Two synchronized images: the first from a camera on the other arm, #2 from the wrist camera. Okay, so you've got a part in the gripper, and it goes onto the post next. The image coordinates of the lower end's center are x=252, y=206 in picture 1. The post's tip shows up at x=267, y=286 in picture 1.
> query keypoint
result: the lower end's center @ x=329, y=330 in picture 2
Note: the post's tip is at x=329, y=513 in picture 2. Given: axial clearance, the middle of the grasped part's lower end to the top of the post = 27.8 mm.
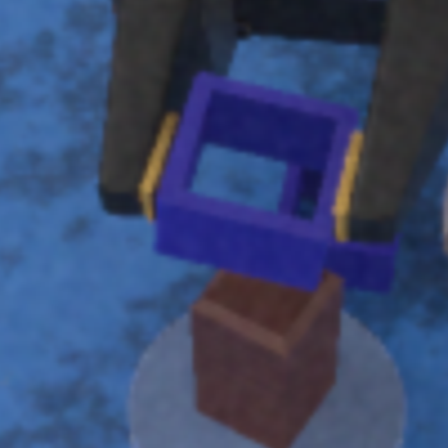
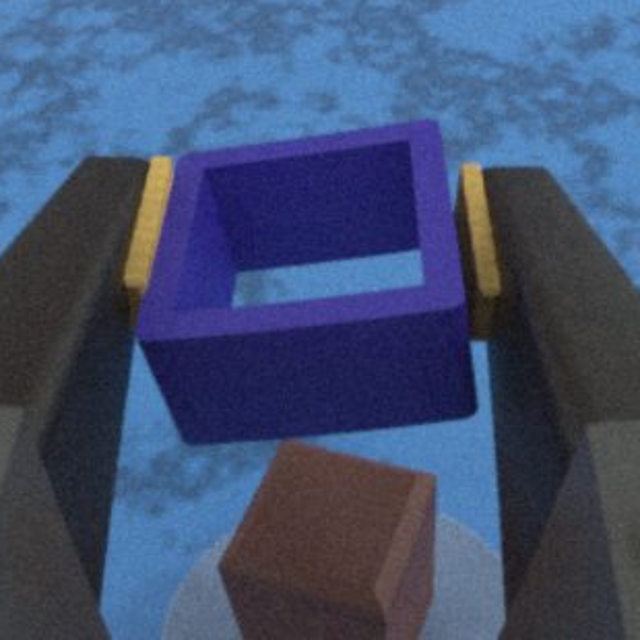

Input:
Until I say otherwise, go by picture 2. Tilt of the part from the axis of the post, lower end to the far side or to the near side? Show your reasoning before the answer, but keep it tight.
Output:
Lower end at x=329, y=330
10 mm back along its center line: x=310, y=257
If it were straight, that would be at x=322, y=259
The difference has a component of 3.6 px to the far side
At about 7.3 px/mm, that's 3.6 / 7.3 = 0.5 mm
Its tail end leans asin(0.5 / 10) = 3° that way, so its lower end points to the near side
Answer: near side
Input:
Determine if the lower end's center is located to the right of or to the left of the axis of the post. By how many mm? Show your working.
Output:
Lower end at x=329, y=330, post at x=329, y=513
Gap along the axis ≈ 27.8 mm
Pushed straight on, it lands at x=345, y=481
Its miss has a component of 19.5 px right
Scale that way ≈ 8.49 px/mm
Offset = 19.5 / 8.49 = 2.3 mm
Answer: 2.3 mm right
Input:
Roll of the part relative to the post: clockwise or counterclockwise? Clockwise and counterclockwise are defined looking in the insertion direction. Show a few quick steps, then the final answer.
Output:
Across its lower end, its midline runs from x=197, y=343 to x=466, y=313
Matched to the post, that would run from x=209, y=312 to x=462, y=347
So it's rolled about 19° counterclockwise
Answer: counterclockwise
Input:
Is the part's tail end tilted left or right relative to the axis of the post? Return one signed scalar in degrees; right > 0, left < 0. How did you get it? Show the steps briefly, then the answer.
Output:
Lower end at x=329, y=330
10 mm back along its center line: x=310, y=257
If it were straight, that would be at x=322, y=259
The difference has a component of 11.5 px left
At about 10.77 px/mm, that's 11.5 / 10.77 = 1.1 mm
Its tail end leans asin(1.1 / 10) = 6° that way, so its lower end points right
Answer: -6
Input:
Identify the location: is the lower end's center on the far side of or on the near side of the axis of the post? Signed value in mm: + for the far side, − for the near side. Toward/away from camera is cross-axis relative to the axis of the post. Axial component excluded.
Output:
4.3
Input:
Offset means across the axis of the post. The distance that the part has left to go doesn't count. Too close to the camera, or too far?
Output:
Too far.
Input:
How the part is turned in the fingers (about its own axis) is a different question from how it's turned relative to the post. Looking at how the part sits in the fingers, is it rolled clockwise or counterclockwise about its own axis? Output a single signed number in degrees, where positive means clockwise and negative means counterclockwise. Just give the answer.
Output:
0
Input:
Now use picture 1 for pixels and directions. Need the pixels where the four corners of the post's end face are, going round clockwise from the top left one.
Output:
x=252, y=236, x=329, y=274, x=282, y=337, x=204, y=298
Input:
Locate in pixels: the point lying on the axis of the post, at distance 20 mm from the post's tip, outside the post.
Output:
x=268, y=216
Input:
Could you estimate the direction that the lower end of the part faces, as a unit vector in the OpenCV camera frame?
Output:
[-0.13, 0.49, 0.86]
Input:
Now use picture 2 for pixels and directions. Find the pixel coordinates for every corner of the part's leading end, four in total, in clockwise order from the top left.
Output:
x=212, y=257, x=454, y=226, x=480, y=419, x=180, y=448
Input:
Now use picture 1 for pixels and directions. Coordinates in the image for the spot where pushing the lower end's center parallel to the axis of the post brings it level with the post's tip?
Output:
x=252, y=304
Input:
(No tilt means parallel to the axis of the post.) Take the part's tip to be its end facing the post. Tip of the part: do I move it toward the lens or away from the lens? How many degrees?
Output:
Toward the lens, 3°
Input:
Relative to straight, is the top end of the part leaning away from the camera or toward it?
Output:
It leans 3 degrees toward the camera.
